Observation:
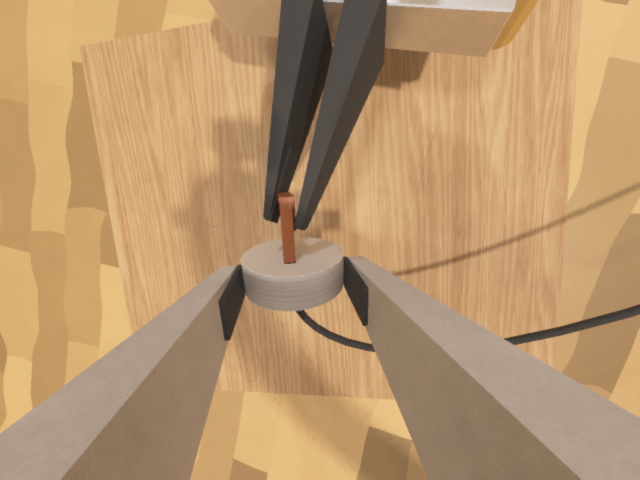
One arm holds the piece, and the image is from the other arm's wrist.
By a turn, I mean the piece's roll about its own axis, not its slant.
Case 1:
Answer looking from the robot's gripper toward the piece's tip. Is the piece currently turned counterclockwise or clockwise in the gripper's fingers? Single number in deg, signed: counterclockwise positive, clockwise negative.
28
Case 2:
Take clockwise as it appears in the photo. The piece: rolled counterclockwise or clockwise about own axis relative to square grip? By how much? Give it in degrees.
28° counterclockwise
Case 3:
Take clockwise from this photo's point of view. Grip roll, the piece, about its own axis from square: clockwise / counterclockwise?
counterclockwise
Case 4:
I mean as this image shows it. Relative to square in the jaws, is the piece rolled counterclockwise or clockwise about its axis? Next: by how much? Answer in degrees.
28° counterclockwise
